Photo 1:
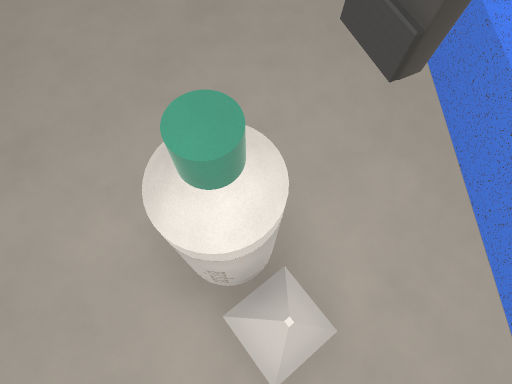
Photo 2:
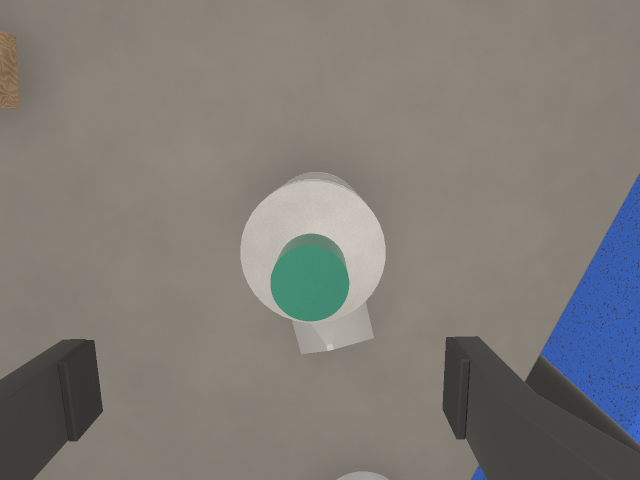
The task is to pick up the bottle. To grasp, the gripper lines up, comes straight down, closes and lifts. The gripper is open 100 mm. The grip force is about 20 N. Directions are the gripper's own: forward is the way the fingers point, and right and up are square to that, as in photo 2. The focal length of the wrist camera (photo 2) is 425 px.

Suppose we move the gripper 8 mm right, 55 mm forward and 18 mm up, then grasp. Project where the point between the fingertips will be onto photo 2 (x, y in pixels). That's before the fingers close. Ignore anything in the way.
[306, 266]

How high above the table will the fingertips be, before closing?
129 mm

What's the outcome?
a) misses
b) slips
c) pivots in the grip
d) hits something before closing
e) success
e

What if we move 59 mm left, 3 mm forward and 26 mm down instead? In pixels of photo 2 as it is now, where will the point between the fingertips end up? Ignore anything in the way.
[86, 449]

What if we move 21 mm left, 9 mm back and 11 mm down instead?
[191, 429]

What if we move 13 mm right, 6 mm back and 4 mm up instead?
[316, 372]

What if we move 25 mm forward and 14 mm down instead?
[280, 373]
